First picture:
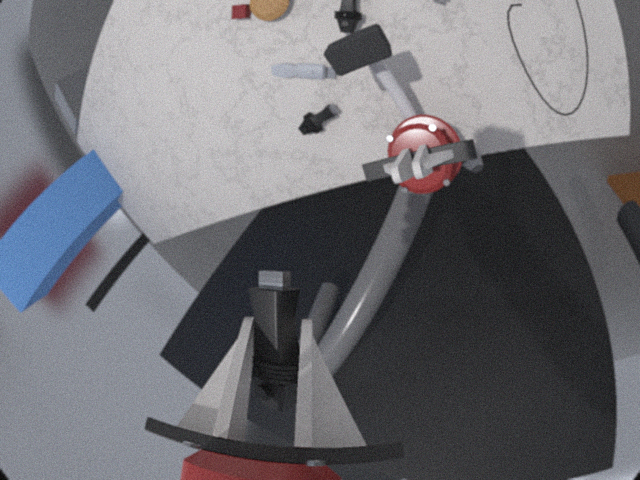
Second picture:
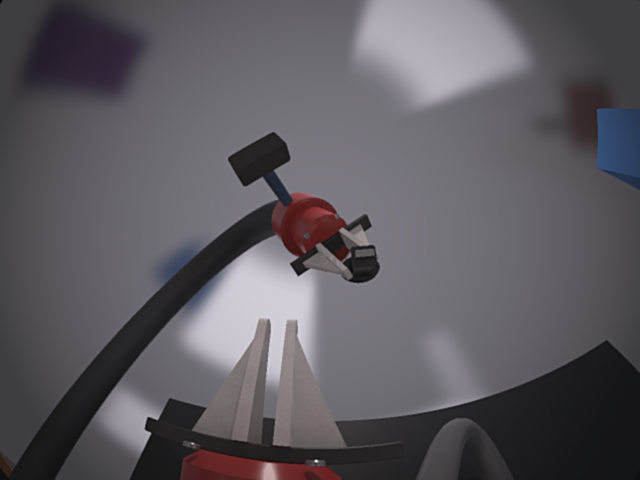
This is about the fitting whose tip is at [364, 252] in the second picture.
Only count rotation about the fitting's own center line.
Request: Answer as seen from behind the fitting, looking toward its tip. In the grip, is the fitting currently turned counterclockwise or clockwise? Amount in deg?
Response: Counterclockwise, 31°
